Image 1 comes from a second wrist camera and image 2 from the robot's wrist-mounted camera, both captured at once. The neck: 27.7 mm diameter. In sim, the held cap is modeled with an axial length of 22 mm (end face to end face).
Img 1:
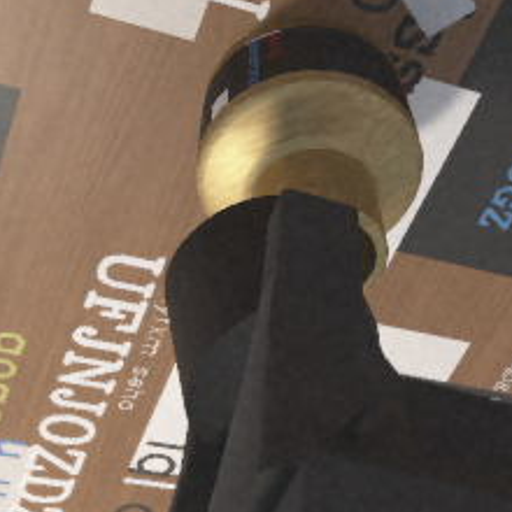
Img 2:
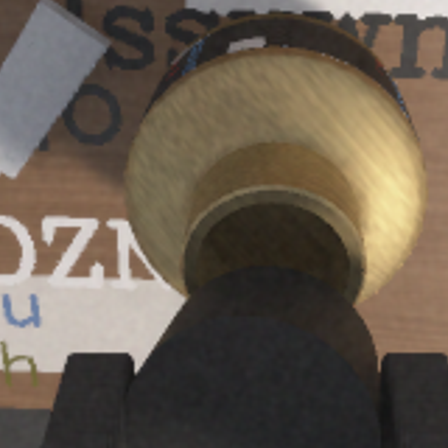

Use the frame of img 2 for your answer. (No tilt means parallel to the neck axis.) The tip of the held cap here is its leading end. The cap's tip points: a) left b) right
b

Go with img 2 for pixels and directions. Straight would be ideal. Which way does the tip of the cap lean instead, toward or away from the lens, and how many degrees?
Away from the lens, 14°

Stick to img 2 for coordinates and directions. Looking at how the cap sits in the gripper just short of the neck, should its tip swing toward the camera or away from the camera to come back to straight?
Its tip should swing 14° toward the camera.

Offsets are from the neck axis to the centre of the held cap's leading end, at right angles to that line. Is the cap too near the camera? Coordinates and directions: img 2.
No

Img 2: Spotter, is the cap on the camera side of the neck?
No
